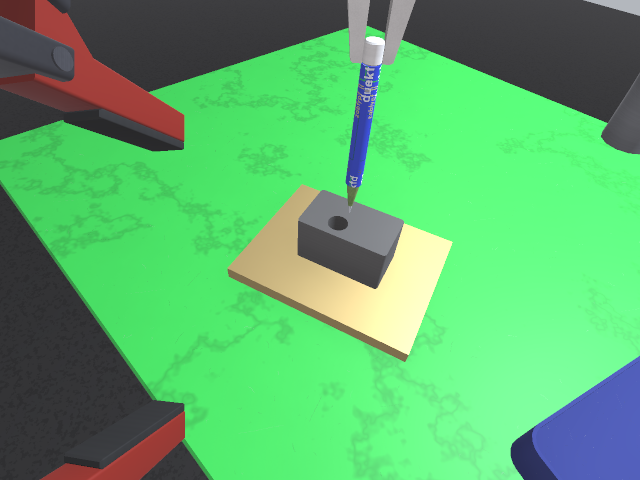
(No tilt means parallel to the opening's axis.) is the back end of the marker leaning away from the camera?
yes

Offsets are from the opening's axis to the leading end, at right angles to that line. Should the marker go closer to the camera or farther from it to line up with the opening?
Closer

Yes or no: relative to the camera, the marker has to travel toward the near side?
Yes

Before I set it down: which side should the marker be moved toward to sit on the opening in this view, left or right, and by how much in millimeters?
Left, 8 millimeters

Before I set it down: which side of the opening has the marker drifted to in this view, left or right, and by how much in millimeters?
Right, 8 millimeters
